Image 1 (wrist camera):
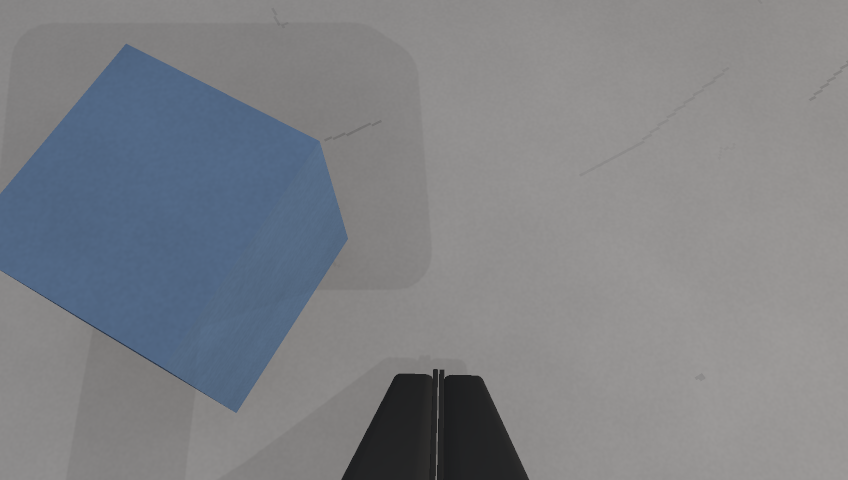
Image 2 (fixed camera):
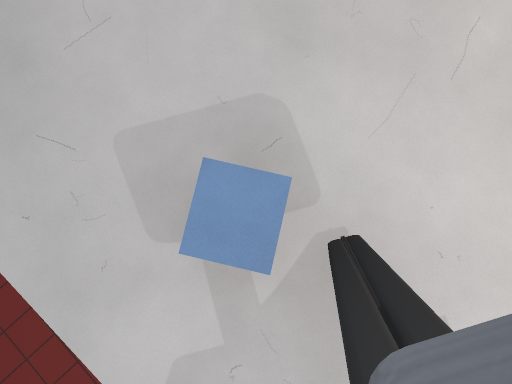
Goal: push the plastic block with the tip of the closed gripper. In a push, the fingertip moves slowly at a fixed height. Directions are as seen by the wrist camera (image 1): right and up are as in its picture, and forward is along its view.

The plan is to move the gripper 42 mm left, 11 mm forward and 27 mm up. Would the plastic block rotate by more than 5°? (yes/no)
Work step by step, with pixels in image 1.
The push goes from (438, 399) to (208, 242).
In image 1, it goes mostly left.
The center of mass is at (185, 241). Projected to the push's height, it's at (206, 267).
The push's line passes above the center of mass.
Pushing left, above the center of mass, turns it counterclockwise.
Answer: yes

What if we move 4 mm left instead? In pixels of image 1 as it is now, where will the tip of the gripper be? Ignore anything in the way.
(414, 399)

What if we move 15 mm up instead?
(438, 312)
